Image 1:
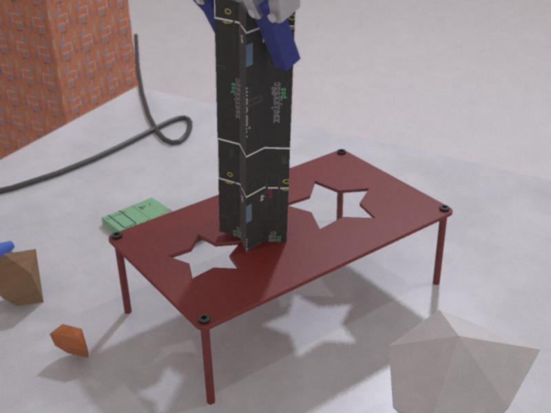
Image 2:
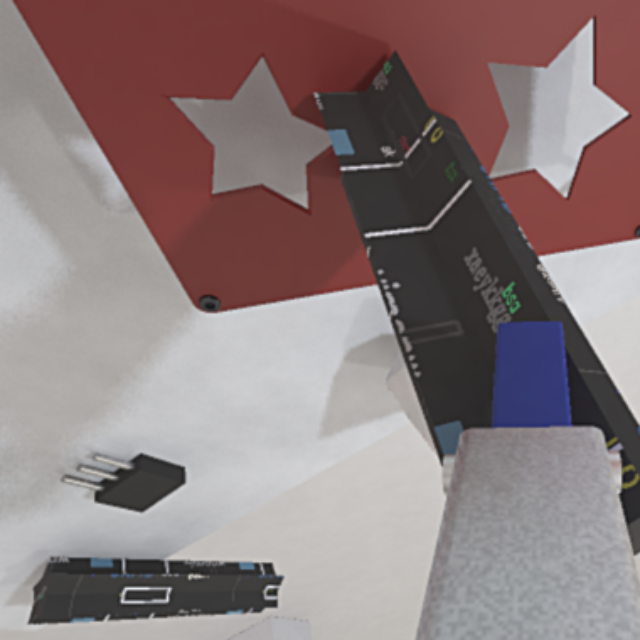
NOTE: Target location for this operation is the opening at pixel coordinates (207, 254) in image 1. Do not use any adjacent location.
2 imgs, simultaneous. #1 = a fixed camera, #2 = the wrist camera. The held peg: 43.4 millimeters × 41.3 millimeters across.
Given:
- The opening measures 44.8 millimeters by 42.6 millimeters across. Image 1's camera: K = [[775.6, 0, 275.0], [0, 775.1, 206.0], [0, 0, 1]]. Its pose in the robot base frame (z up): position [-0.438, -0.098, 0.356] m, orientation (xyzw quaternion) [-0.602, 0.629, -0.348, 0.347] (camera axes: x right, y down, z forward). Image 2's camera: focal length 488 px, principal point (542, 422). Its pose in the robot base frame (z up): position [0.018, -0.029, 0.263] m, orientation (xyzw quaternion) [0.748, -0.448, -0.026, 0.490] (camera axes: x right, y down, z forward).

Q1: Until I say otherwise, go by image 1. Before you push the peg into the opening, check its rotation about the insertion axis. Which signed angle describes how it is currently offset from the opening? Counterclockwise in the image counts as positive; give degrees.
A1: +4.2°
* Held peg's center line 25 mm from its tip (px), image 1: (255, 197)
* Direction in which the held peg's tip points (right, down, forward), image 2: [-0.39, -0.80, 0.46]
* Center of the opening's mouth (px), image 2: (262, 146)
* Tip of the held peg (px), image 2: (387, 130)
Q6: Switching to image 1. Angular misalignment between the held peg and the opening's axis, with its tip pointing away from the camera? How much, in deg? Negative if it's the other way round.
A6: 3.4
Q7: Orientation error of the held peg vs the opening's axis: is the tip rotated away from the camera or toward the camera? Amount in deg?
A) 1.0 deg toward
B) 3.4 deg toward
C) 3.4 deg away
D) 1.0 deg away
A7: C
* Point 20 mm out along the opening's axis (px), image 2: (270, 178)
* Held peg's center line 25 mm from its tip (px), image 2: (407, 173)
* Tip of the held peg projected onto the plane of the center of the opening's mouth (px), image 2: (385, 128)
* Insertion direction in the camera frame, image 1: [0.02, 0.86, 0.52]
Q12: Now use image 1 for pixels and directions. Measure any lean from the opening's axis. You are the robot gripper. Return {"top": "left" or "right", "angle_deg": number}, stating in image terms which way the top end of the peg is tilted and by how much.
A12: {"top": "right", "angle_deg": 2.0}
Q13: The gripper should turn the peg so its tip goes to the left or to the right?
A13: So the tip goes to the right.
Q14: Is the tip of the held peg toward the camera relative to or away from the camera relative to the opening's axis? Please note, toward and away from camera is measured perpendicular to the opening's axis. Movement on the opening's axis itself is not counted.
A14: Away
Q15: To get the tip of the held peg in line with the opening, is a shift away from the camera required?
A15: No
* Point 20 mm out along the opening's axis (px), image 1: (205, 227)
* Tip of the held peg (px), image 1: (255, 230)
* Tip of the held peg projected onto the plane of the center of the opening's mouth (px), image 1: (255, 232)
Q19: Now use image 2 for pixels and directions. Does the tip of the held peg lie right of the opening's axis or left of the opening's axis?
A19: Right
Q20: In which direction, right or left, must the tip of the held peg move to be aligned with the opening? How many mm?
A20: 37.3 mm left
